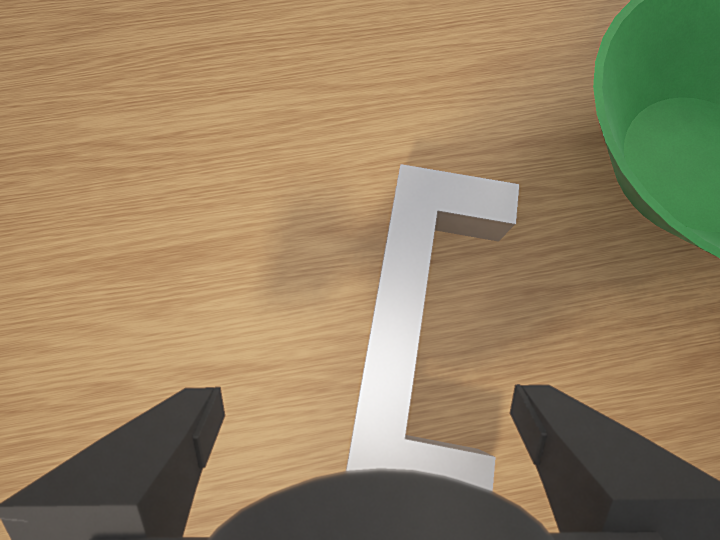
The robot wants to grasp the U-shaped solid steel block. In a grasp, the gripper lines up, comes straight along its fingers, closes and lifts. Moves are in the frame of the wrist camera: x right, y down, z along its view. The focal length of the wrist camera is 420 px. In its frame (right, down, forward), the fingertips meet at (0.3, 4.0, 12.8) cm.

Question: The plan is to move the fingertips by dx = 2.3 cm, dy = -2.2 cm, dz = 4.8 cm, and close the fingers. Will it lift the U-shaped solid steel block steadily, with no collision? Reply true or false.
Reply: true

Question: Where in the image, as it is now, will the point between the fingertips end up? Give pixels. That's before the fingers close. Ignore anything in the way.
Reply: (421, 312)

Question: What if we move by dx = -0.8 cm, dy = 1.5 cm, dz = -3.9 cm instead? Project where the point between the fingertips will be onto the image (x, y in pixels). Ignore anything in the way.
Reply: (333, 524)

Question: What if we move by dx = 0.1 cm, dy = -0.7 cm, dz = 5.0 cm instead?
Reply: (368, 347)
